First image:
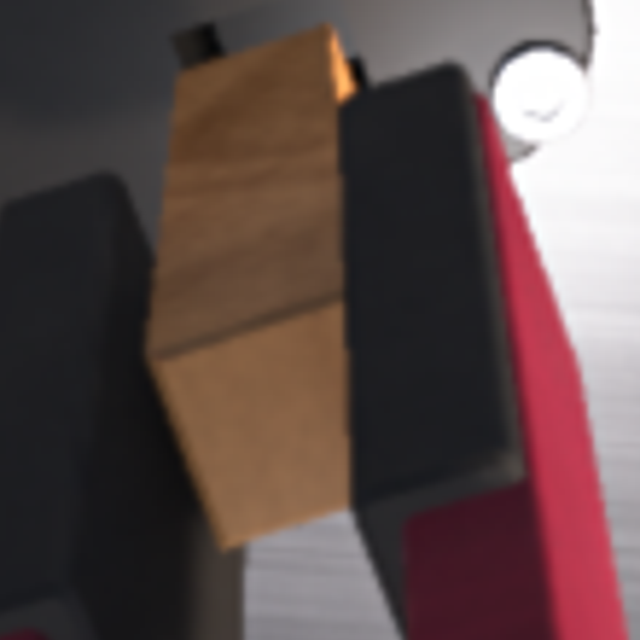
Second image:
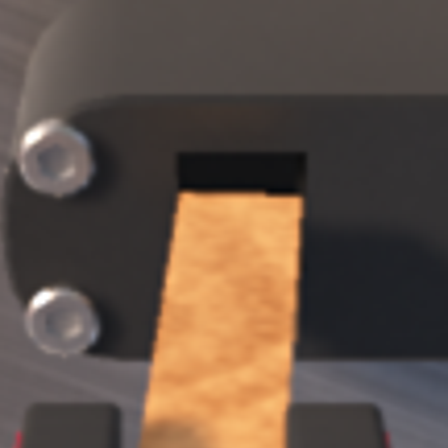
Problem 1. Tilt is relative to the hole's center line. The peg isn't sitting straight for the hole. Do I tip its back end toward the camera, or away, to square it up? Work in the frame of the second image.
Toward

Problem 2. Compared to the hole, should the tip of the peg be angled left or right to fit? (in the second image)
Left.
